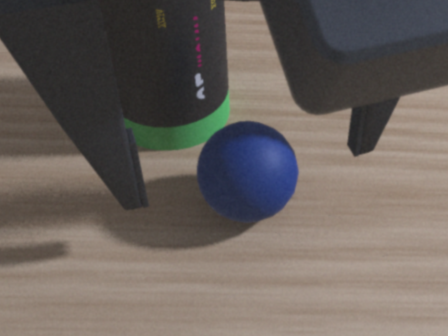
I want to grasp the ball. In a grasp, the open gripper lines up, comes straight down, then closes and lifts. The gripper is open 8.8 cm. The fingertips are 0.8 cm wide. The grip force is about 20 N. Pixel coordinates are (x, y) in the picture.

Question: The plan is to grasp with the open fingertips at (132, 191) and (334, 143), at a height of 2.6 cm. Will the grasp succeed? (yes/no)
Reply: yes
